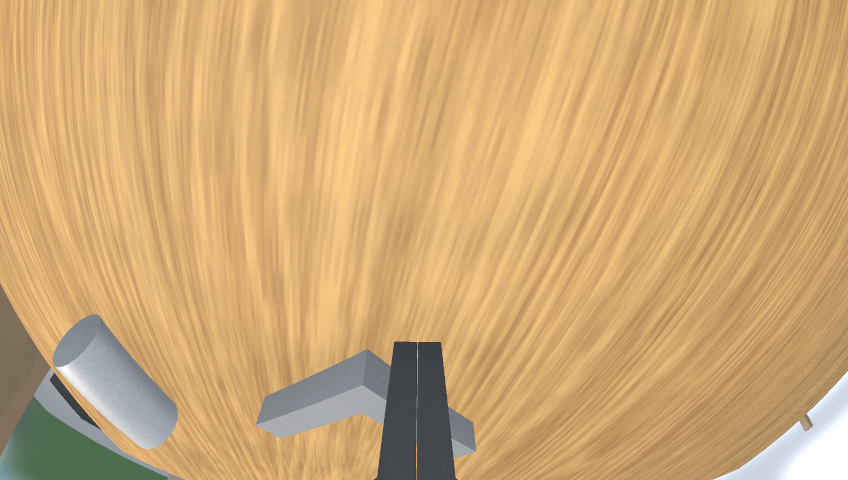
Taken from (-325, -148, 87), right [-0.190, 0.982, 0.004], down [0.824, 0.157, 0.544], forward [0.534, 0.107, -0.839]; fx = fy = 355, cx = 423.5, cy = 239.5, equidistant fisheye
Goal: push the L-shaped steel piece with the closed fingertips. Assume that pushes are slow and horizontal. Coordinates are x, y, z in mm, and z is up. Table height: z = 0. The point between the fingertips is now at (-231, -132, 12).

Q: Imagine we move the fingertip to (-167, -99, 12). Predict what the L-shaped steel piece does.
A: It slides, and turns clockwise by about 10° (seen from above).

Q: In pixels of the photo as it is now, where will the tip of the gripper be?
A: (461, 439)

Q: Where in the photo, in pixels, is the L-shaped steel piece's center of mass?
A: (367, 411)

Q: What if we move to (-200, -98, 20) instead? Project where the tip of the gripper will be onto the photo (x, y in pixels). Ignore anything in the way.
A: (487, 424)

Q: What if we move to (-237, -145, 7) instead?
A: (383, 328)
